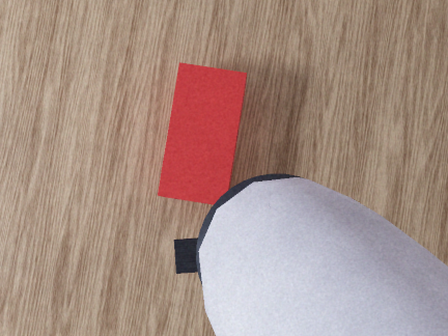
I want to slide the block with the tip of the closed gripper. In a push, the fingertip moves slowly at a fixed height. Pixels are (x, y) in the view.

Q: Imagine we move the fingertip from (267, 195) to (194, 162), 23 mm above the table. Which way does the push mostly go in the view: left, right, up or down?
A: left

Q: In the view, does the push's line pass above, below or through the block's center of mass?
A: Below it

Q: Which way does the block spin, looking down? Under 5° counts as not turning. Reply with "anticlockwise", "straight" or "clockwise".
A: clockwise
